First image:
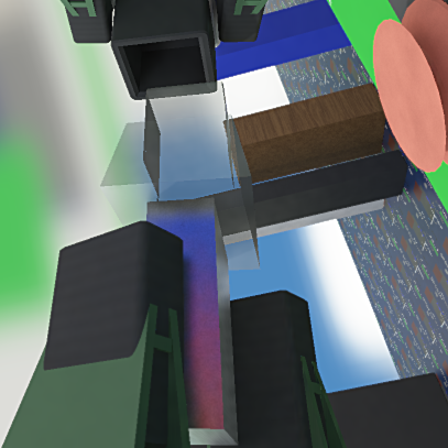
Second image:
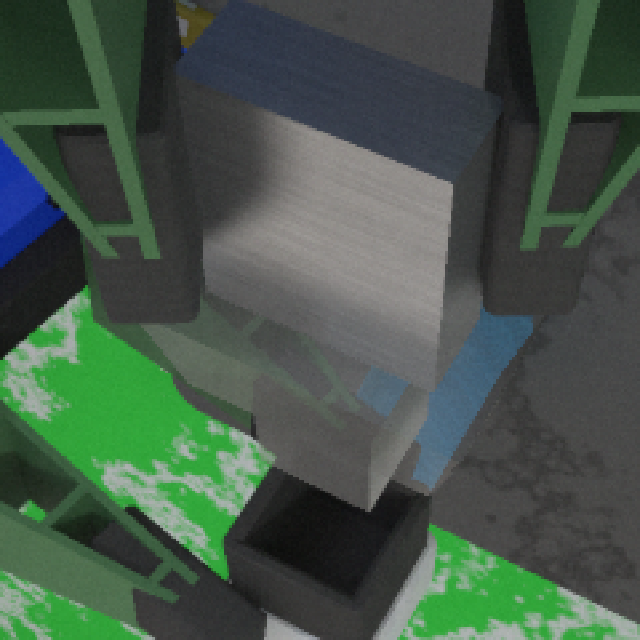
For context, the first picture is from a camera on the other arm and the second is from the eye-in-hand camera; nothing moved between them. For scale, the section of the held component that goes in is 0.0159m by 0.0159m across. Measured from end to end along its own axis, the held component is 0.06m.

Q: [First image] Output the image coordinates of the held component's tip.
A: (189, 106)
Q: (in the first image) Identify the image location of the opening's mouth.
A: (166, 69)
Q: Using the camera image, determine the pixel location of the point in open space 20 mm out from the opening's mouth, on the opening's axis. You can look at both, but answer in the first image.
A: (165, 142)
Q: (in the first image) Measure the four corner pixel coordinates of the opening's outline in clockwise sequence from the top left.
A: (122, 48), (198, 40), (207, 88), (139, 95)
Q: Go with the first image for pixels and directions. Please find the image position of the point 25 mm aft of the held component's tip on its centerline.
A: (191, 213)
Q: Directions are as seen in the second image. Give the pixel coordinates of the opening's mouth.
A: (328, 516)
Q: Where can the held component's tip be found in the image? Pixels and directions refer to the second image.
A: (344, 441)
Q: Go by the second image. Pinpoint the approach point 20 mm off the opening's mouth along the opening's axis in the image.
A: (325, 440)
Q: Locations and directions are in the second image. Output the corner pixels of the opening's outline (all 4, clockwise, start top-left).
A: (305, 443), (412, 494), (352, 593), (242, 538)
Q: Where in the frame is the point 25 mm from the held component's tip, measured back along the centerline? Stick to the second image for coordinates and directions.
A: (342, 327)
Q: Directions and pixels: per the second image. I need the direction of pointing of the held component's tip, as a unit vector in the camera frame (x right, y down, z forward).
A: [0.02, 0.49, 0.87]
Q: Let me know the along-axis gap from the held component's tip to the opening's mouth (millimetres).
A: 11.6
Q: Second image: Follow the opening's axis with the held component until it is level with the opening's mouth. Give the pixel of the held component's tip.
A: (345, 484)
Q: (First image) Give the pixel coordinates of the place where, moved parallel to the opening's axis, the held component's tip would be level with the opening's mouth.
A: (189, 66)
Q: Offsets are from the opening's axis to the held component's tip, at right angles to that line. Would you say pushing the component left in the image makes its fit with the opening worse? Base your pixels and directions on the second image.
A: No
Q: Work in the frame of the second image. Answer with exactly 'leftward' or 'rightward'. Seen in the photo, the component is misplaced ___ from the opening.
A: rightward
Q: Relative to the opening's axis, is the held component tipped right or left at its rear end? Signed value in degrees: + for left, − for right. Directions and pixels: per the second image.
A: 0
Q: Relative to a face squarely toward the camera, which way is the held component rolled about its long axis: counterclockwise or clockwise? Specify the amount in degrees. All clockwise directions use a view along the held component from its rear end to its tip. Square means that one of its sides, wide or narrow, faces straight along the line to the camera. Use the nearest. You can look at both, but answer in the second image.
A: 30° clockwise
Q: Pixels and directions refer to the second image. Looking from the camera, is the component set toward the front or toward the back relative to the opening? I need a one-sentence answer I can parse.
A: It is set toward the back.
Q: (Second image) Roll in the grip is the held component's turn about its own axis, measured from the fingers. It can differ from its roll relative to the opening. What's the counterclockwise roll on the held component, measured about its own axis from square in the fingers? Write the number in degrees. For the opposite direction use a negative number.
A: -30
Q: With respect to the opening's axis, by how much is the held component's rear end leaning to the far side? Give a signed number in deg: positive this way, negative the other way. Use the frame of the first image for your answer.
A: 0
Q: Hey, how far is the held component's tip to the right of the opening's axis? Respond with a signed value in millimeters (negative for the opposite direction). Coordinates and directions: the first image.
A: 5.2
